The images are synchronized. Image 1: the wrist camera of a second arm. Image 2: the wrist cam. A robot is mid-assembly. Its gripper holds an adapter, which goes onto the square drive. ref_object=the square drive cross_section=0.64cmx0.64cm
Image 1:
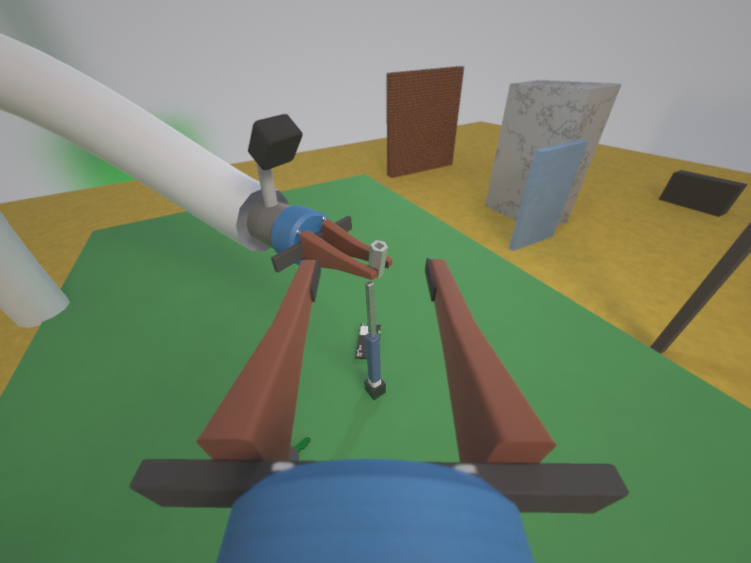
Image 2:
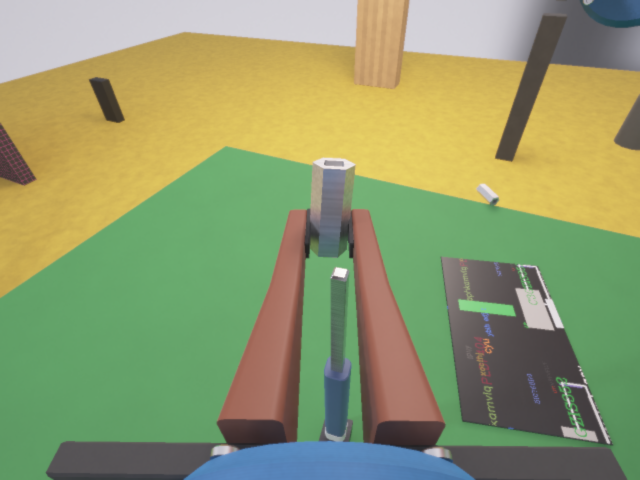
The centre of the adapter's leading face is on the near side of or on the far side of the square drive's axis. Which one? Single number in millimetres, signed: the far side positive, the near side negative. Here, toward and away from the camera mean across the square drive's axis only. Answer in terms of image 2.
+3.3

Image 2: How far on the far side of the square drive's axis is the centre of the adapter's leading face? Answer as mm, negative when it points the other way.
+3.3

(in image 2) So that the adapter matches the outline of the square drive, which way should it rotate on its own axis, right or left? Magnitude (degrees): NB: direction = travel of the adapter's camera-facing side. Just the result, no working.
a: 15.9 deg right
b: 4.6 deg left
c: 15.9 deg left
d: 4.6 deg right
c

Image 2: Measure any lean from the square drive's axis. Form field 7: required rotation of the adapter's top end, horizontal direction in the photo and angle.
Left, 3.9°

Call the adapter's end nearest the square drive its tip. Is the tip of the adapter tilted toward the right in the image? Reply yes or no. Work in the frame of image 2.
no

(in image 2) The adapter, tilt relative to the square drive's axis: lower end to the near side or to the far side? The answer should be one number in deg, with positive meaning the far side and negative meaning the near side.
-12.7

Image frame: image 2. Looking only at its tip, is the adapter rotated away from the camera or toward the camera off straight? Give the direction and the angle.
Toward the camera, 12.7°
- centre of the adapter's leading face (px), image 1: x=375, y=273
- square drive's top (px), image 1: x=369, y=282
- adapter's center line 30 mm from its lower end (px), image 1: x=378, y=248
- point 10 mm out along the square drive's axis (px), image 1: x=368, y=273
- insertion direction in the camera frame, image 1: [0.05, 0.79, 0.61]
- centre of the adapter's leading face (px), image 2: x=327, y=249
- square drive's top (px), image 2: x=340, y=272
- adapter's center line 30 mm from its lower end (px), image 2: x=333, y=173
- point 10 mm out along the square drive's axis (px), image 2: x=340, y=253
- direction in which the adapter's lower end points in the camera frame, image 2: [-0.06, 0.88, 0.48]
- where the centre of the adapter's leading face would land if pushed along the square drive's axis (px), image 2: x=327, y=266
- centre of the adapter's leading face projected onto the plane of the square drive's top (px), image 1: x=375, y=281
